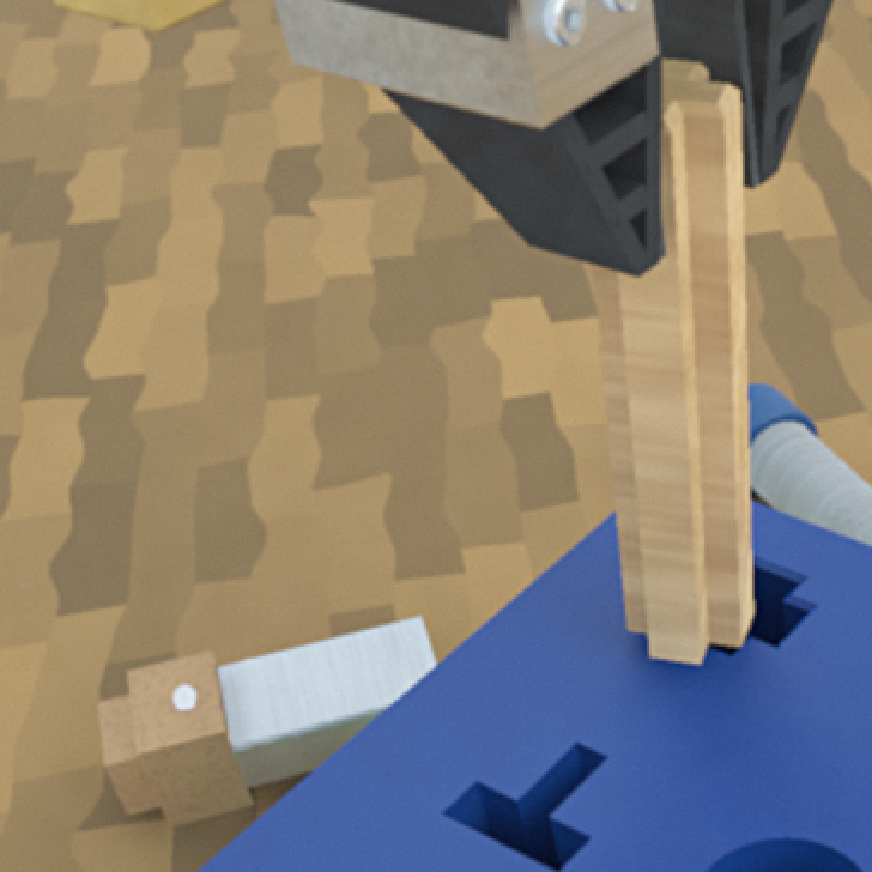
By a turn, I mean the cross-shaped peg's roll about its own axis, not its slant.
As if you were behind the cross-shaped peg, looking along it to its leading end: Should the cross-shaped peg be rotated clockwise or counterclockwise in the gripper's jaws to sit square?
clockwise
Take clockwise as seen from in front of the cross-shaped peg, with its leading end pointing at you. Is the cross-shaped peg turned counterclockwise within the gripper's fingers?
no
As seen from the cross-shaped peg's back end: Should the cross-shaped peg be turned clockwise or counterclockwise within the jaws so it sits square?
clockwise
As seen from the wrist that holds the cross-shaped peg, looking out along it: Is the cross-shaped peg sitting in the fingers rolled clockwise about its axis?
no
